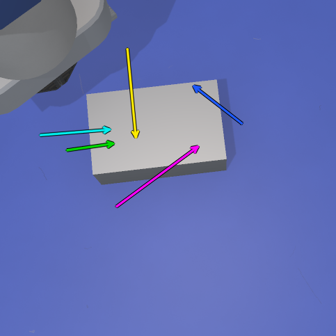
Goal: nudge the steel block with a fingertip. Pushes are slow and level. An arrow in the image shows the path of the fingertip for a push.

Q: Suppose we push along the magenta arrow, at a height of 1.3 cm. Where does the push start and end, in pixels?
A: From [116, 206] to [197, 146]

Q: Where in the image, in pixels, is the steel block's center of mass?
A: [158, 133]

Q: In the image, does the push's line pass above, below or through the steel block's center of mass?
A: Below it

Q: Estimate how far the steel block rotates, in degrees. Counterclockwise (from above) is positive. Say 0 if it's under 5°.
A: 21
